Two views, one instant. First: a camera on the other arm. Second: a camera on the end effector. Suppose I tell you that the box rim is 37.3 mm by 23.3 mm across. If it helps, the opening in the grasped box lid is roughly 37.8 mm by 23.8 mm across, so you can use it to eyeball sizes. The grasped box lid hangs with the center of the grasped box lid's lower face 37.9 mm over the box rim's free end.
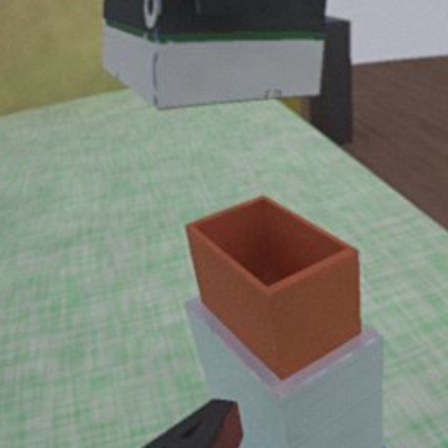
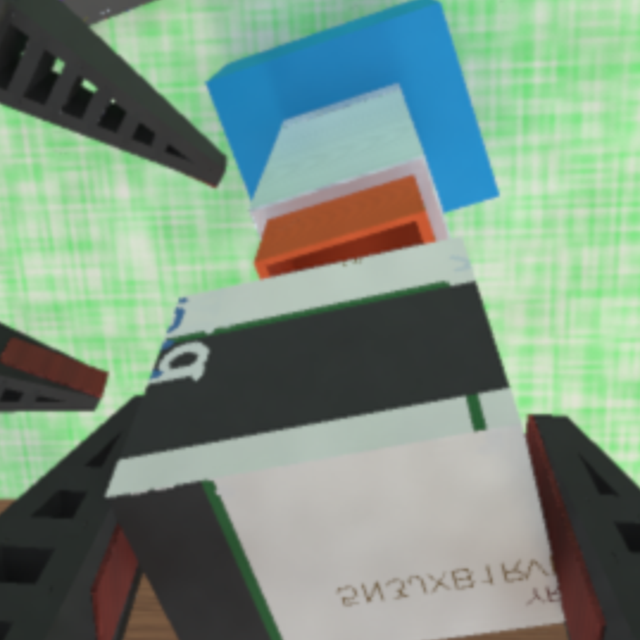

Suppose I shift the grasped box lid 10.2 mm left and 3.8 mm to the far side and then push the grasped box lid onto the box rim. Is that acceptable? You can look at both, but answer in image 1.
No. That move goes the wrong way. Tilt the grasped box lid's tail end 7 deg left, pivoting on its leading end. Turn it 4 deg counterclockwise, as seen from its tail end. Move the grasped box lid 10.2 mm right and 3.8 mm to the far side. Then slide it straight on.

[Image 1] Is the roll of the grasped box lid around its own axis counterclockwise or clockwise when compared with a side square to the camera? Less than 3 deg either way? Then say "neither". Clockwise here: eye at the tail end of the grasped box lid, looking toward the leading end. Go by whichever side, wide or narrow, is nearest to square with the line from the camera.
counterclockwise

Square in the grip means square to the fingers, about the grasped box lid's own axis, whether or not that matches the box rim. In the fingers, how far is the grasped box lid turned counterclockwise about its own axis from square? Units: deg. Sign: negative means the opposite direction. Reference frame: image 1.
16
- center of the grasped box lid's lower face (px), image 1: (195, 79)
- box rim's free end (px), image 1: (265, 236)
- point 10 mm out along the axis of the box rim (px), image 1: (260, 196)
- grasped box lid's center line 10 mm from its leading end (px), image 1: (197, 25)
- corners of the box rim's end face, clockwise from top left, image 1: (184, 224), (263, 194), (359, 249), (267, 295)
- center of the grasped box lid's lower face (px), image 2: (341, 343)
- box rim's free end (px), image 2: (355, 287)
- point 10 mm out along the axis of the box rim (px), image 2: (356, 311)
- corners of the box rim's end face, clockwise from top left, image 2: (253, 263), (425, 211), (458, 310), (290, 358)
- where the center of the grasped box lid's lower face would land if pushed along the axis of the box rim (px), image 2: (344, 239)
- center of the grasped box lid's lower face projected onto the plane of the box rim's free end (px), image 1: (220, 252)

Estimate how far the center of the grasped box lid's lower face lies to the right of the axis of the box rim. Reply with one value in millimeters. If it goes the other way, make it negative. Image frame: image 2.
-2.4

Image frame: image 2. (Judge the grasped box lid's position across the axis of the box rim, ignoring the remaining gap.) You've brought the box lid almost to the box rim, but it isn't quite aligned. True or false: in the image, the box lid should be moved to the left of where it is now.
False
